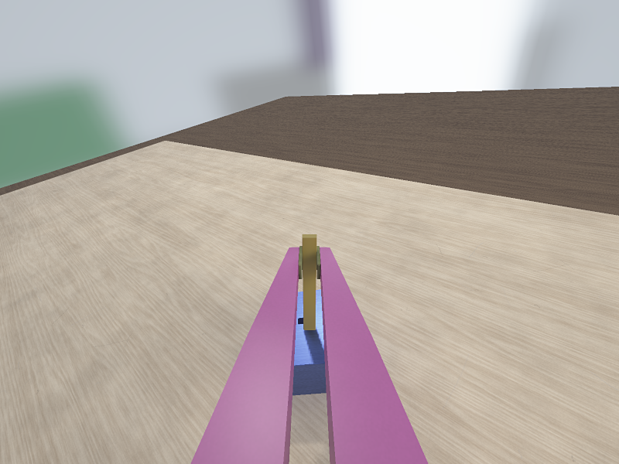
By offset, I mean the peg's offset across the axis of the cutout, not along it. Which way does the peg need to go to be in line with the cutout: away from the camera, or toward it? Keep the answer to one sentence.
It needs to go away from the camera.
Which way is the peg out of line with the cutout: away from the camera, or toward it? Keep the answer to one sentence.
It is out of line toward the camera.
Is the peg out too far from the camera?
No
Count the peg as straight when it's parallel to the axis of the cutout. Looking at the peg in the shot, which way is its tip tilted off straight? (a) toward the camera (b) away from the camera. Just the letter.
a
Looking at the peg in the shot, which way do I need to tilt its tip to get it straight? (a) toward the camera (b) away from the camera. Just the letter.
b
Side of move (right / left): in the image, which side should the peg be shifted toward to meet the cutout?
Left
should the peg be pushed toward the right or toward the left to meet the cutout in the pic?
toward the left
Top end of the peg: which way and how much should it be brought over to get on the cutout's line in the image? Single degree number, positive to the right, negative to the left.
-9°
